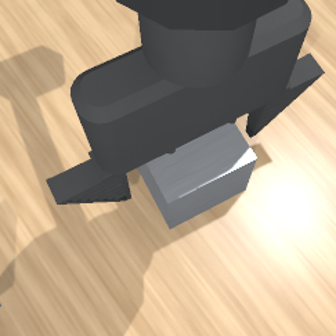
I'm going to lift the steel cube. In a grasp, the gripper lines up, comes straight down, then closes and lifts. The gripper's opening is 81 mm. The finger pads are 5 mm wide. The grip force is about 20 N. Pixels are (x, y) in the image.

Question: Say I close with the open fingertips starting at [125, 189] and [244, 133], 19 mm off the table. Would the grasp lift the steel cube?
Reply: Yes
